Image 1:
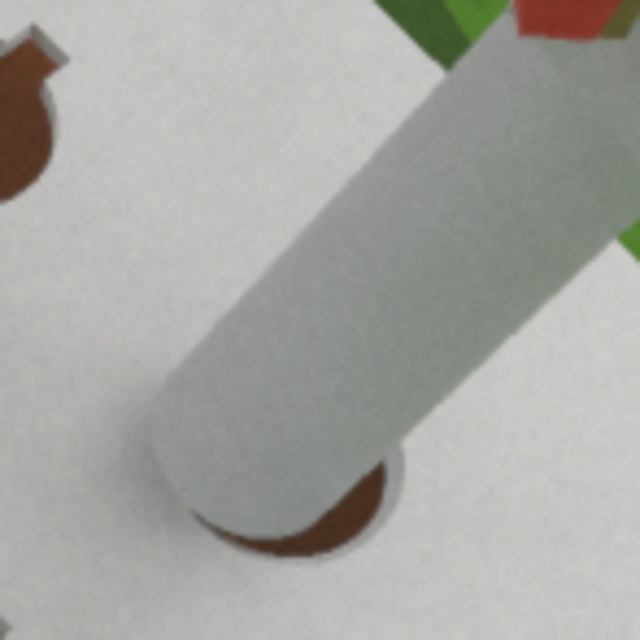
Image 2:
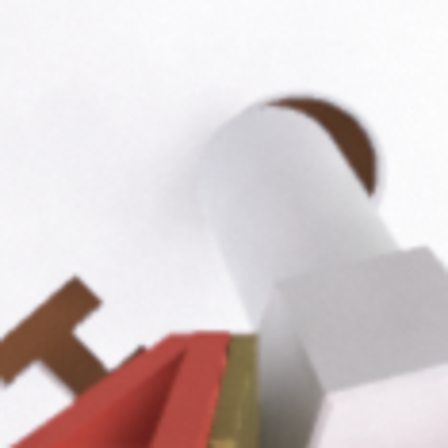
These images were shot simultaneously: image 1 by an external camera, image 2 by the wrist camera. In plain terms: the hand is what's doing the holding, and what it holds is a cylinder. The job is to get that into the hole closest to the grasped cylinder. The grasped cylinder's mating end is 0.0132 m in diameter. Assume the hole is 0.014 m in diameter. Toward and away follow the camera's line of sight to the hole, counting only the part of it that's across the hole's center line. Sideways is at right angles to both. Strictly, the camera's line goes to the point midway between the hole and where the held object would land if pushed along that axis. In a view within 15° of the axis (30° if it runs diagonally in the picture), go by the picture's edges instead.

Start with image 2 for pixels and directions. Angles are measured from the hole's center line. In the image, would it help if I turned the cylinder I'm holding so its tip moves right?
Yes
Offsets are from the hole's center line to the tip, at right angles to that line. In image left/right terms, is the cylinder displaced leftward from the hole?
Yes
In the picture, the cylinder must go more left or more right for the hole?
More right
